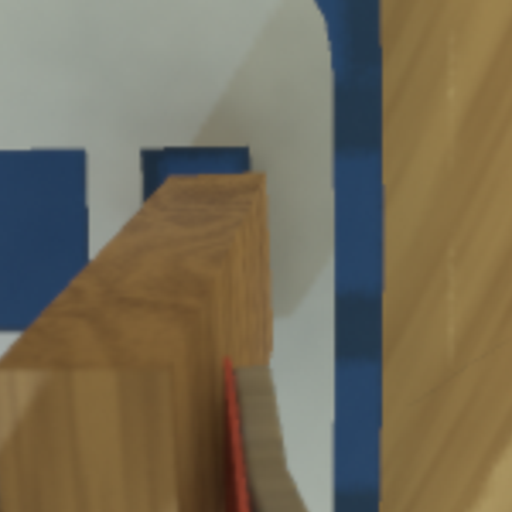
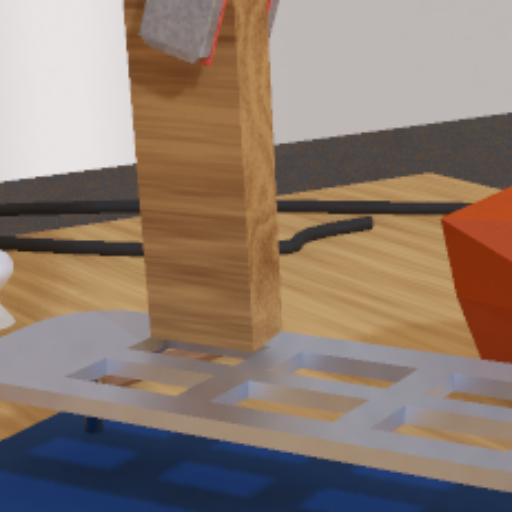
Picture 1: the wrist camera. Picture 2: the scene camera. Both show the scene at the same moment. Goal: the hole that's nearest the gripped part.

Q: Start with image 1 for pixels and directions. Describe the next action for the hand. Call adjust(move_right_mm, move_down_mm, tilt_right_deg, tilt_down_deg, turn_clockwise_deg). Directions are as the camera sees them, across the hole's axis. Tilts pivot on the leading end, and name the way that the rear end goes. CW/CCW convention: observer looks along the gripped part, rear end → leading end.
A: adjust(-3.8, -2.5, 5, 0, 2)
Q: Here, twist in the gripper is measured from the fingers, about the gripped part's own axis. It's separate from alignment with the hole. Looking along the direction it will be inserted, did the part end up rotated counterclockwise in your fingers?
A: Yes
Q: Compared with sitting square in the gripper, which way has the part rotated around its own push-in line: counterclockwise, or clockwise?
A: It has rotated counterclockwise, by 2 degrees.
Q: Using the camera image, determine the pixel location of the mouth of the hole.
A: x=196, y=241
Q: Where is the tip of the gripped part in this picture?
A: x=222, y=261
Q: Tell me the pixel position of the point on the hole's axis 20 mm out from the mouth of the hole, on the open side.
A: x=191, y=272
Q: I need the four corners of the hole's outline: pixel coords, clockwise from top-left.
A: x=140, y=148, x=249, y=145, x=252, y=331, x=145, y=332
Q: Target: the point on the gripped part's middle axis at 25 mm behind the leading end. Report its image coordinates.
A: x=200, y=306
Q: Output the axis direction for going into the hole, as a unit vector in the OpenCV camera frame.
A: [0.09, 0.00, 1.00]
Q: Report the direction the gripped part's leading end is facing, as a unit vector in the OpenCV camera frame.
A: [0.18, -0.01, 0.98]
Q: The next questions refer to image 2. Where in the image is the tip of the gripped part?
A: x=216, y=334
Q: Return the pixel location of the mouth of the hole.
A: x=197, y=347
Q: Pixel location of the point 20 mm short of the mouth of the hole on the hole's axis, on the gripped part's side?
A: x=196, y=260
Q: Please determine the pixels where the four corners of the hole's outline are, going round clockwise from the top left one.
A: x=125, y=348, x=164, y=331, x=270, y=346, x=234, y=365
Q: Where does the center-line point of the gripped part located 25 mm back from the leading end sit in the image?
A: x=209, y=226
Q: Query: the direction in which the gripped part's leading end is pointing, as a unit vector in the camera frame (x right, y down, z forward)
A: [0.08, 0.89, 0.45]
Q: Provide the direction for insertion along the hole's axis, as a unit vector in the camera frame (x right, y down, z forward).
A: [0.03, 0.92, 0.38]
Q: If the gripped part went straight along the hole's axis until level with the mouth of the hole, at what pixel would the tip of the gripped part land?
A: x=216, y=345
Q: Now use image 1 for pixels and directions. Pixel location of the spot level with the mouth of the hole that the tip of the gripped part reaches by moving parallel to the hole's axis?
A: x=222, y=258
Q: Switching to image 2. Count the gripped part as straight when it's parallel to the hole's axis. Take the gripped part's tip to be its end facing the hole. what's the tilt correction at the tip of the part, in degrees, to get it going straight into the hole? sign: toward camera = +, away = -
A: +5°
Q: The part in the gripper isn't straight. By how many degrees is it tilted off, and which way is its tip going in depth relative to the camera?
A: 5°, tip away from the camera
